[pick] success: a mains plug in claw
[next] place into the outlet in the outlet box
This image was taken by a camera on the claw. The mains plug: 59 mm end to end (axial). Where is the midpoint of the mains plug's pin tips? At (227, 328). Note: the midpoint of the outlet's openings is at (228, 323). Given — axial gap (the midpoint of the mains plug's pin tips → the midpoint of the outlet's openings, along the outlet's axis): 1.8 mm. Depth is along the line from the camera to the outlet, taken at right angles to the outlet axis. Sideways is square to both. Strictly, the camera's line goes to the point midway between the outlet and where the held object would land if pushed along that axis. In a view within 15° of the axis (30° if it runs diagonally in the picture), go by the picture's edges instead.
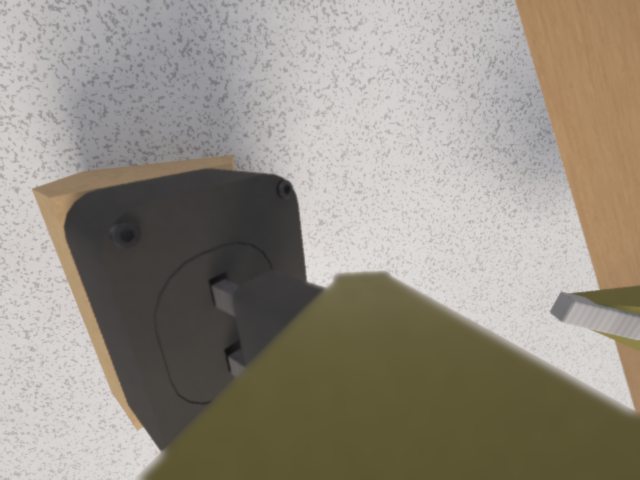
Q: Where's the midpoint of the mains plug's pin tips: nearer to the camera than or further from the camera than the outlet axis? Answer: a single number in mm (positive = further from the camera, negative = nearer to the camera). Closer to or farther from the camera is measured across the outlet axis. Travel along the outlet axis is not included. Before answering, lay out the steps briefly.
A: Tip at (227, 328), outlet at (228, 323)
Gap along the axis ≈ 1.8 mm
Pushed straight in, it lands at (224, 326)
Its miss has a component of 1.7 px nearer to the camera
Scale that way ≈ 2.76 px/mm
Offset = 1.7 / 2.76 = 0.6 mm
Answer: -0.6
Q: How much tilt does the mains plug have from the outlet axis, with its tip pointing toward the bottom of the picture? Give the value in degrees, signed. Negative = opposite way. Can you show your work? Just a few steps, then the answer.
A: Tip at (227, 328)
10 mm back along its center line: (250, 341)
If it were straight, that would be at (249, 342)
The difference has a component of 1.4 px toward the top of the picture
At about 4.2 px/mm, that's 1.4 / 4.2 = 0.3 mm
Its rear end leans asin(0.3 / 10) = 2° that way, so its tip points toward the bottom of the picture
Answer: 2
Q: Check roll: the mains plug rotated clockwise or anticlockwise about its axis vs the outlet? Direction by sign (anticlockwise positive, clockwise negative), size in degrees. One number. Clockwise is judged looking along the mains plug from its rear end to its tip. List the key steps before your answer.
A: Across its tip, its midline runs from (221, 331) to (233, 324)
Matched to the outlet, that would run from (221, 331) to (233, 324)
So it's rolled about 0°
Answer: 0
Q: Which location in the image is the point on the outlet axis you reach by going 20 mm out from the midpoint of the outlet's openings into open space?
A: (273, 352)
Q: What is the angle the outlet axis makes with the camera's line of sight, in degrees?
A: 40°
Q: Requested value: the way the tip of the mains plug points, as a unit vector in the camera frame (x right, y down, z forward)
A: [-0.75, -0.16, 0.65]
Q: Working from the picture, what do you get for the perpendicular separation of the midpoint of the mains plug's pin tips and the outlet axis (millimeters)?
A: 1.2 mm
